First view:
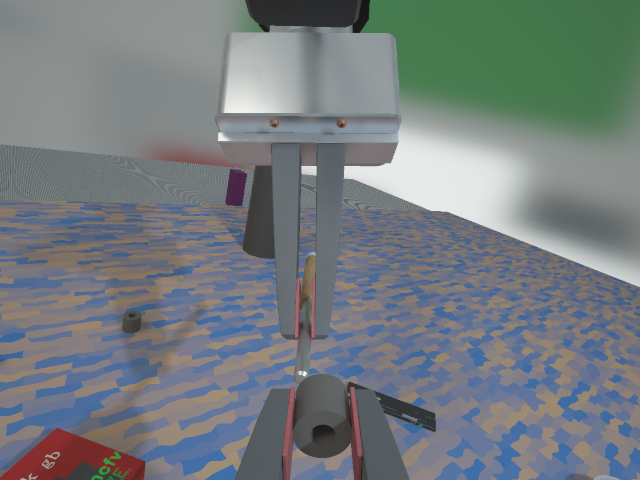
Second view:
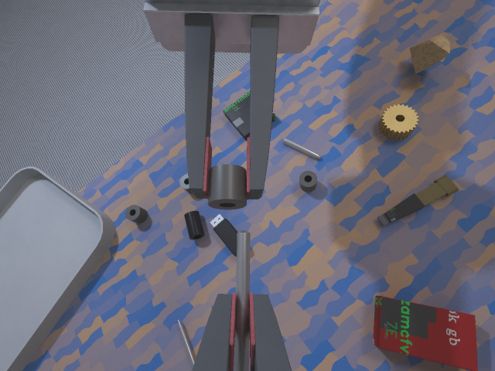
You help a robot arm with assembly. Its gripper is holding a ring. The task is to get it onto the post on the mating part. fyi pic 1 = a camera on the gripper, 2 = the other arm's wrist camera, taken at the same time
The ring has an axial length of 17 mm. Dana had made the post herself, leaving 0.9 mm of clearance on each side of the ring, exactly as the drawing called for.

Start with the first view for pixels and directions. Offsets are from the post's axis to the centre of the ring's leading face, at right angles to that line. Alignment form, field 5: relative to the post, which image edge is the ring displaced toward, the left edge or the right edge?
Right edge
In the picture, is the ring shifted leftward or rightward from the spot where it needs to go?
It's shifted rightward.
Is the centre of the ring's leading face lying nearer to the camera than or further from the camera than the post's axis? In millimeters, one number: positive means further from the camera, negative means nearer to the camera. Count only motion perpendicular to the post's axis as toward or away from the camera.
-2.7
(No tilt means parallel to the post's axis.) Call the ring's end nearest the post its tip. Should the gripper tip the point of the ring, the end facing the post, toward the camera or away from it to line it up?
Away from it
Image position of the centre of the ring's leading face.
(321, 395)
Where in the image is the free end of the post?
(301, 379)
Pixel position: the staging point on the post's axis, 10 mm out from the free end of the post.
(299, 397)
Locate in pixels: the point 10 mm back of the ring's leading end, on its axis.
(322, 417)
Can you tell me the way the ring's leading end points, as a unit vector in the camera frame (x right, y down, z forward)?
[-0.01, -0.30, 0.95]
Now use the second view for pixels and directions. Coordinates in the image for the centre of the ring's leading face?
(227, 205)
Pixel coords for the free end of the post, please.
(243, 231)
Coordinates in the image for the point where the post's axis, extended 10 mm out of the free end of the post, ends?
(244, 209)
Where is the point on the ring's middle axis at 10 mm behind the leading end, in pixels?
(227, 185)
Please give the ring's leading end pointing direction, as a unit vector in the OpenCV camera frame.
[0.01, 0.94, -0.33]
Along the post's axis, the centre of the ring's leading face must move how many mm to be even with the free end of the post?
11.7 mm
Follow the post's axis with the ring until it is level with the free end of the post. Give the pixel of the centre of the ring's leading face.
(226, 230)
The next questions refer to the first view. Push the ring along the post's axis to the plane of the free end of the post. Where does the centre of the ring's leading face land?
(321, 374)
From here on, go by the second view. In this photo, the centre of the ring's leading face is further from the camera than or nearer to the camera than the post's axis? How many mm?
2.2 mm nearer
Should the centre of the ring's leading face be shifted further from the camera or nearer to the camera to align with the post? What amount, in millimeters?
2.2 mm further
